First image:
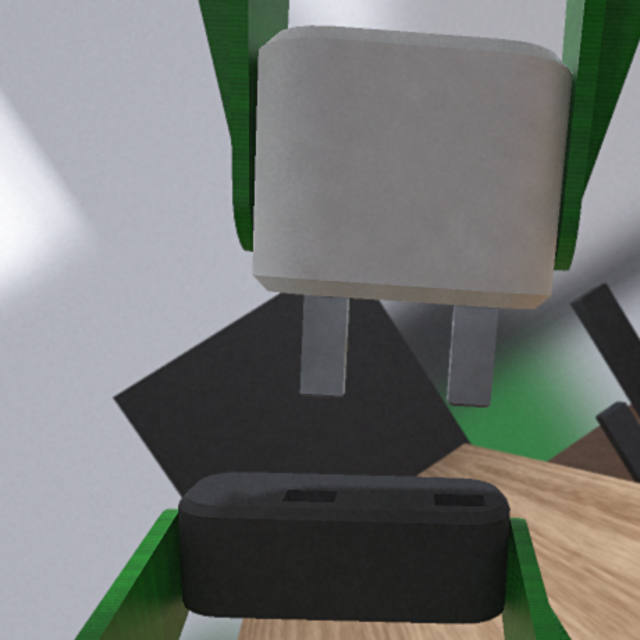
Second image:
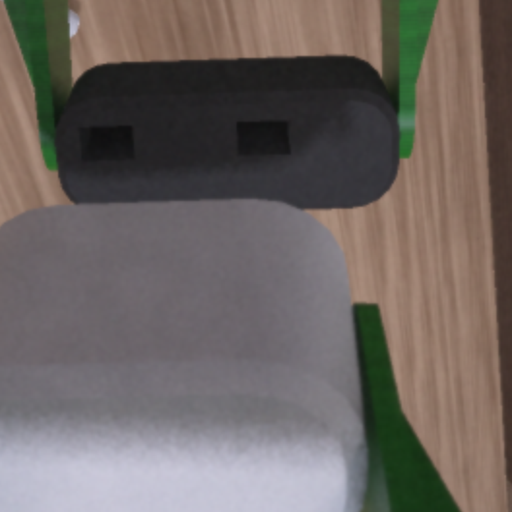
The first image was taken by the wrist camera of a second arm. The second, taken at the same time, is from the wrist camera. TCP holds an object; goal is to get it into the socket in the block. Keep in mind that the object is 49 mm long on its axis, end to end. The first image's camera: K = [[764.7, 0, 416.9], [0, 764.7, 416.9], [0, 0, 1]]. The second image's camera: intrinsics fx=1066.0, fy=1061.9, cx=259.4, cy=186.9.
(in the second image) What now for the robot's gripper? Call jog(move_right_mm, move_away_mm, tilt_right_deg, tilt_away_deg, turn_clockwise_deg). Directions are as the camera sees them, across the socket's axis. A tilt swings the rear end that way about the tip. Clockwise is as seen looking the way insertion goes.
jog(0.1, -6.2, 2, -3, 1)
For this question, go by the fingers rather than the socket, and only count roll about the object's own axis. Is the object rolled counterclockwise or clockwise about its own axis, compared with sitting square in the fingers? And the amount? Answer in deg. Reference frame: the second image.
4 degrees counterclockwise
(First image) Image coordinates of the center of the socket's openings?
[385, 498]
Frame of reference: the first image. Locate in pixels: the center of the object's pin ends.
[395, 400]
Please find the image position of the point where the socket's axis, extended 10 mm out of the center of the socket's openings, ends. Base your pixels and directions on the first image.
[386, 432]
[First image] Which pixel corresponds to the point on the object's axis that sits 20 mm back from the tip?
[403, 266]
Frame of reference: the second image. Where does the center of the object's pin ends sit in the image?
[176, 223]
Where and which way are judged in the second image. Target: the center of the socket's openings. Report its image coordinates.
[185, 140]
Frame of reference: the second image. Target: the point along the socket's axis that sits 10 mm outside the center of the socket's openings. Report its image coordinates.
[182, 169]
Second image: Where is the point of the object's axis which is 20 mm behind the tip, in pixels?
[161, 309]
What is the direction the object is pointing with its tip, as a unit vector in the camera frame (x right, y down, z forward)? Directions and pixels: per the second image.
[0.01, -0.46, 0.89]
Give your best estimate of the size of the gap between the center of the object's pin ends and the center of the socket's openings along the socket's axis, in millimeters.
13
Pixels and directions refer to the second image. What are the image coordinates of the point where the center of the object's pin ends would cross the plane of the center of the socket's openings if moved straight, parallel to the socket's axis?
[180, 180]
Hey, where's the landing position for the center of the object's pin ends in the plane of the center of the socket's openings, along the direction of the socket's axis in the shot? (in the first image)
[393, 485]
